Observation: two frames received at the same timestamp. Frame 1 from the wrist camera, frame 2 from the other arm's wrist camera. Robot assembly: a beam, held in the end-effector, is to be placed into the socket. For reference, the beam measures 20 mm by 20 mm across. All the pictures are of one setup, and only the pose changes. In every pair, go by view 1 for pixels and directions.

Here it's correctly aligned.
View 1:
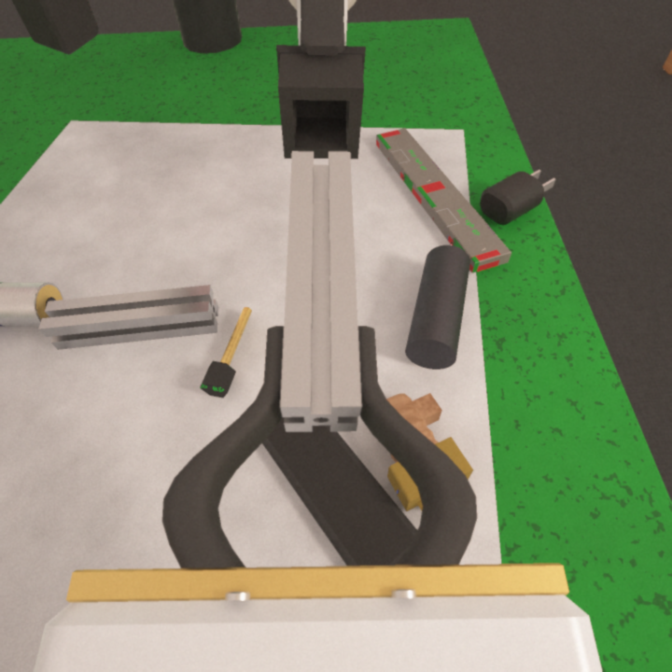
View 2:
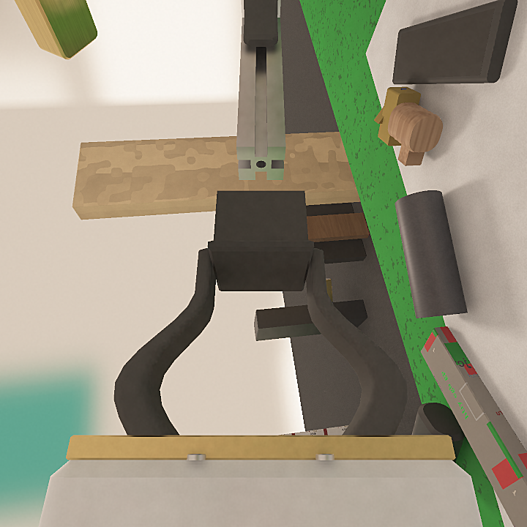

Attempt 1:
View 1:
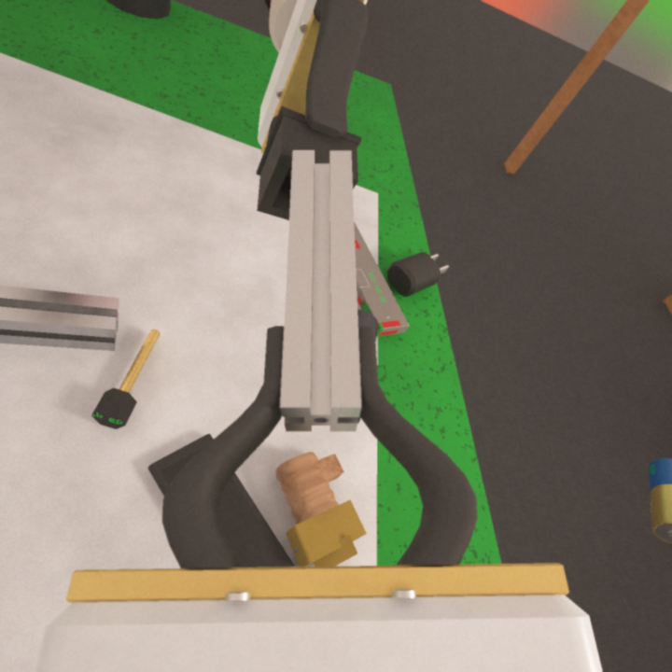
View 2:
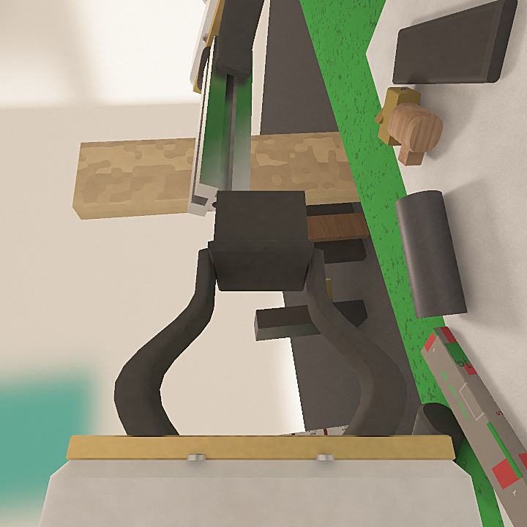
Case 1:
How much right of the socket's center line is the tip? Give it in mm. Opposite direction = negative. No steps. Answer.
6.1

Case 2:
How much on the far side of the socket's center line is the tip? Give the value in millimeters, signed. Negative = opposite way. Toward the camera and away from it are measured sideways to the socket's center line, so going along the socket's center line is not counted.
-16.4

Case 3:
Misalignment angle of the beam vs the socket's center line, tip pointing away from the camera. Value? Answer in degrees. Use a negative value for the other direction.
0

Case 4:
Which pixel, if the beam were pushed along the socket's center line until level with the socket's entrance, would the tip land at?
[322, 163]
